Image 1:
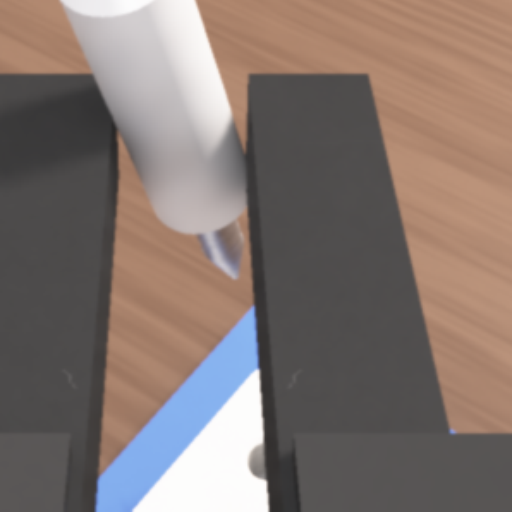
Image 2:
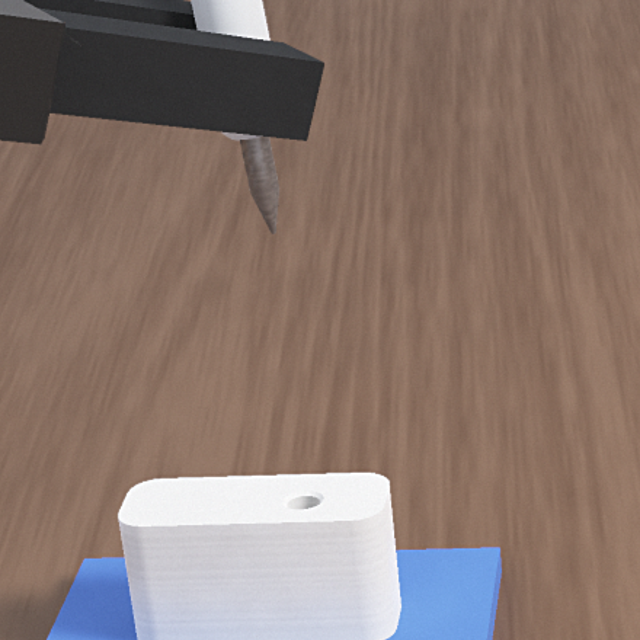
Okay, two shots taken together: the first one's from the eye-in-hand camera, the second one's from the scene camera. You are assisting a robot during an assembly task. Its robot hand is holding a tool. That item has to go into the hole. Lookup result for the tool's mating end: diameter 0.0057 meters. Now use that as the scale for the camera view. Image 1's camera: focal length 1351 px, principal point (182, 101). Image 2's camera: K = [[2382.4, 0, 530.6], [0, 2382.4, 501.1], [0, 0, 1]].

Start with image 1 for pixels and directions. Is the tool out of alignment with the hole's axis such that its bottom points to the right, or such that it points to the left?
right

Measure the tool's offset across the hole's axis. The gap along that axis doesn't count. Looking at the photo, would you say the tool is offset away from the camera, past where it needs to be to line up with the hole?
Yes

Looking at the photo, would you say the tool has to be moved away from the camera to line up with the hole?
No

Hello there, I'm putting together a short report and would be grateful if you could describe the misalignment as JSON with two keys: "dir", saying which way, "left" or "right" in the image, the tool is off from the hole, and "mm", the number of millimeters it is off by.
{"dir": "left", "mm": 2.9}

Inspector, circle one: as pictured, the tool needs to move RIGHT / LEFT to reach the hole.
Right

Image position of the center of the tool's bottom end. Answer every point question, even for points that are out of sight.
(235, 276)

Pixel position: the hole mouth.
(266, 459)

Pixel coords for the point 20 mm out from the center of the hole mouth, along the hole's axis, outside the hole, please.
(264, 406)

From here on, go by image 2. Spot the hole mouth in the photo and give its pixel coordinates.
(303, 500)

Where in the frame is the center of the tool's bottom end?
(273, 233)

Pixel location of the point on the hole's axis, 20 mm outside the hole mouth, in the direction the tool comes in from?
(292, 410)

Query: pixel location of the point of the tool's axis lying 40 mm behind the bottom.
(231, 26)

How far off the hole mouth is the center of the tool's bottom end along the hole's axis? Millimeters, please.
55.7 mm

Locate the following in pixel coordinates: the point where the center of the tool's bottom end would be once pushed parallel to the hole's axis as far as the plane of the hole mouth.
(303, 492)

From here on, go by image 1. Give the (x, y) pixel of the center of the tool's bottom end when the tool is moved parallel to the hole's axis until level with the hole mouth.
(248, 448)

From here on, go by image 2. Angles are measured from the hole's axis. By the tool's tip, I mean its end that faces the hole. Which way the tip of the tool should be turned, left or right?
It should be turned to the left.

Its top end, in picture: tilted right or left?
left
